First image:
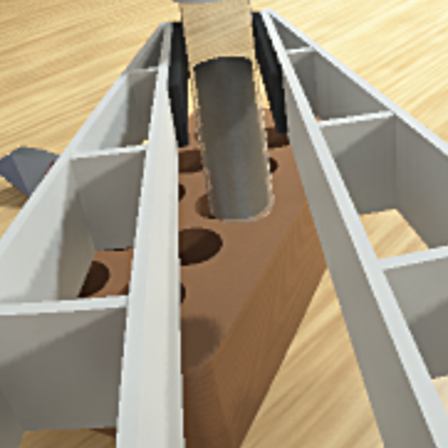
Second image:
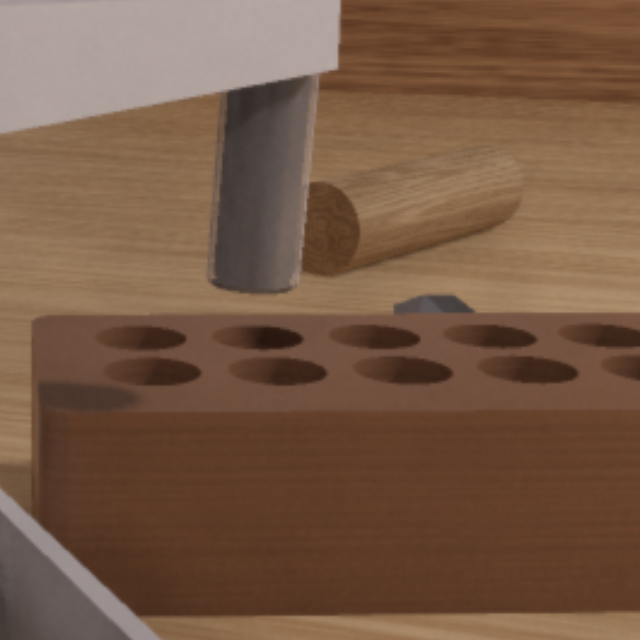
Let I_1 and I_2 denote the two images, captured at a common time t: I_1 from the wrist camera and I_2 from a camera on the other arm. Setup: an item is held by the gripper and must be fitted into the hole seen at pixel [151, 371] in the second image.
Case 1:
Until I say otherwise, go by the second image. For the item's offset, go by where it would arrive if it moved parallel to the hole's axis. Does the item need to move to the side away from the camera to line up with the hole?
Yes

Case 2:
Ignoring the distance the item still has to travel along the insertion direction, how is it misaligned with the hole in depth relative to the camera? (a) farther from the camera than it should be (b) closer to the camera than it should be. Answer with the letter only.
b

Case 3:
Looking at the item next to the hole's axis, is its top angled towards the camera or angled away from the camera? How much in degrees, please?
1° away

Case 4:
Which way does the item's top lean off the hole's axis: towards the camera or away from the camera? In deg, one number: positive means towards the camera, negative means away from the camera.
-1

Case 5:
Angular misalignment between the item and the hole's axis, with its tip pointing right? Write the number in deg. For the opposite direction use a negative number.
-2
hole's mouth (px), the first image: [150, 296]
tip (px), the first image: [242, 209]
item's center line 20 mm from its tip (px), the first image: [231, 133]
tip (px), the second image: [251, 285]
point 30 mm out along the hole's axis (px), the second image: [156, 208]
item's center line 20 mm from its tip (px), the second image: [262, 162]
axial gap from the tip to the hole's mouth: 21.4 mm
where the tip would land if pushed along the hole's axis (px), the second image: [245, 408]
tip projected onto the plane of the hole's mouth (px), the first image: [252, 278]
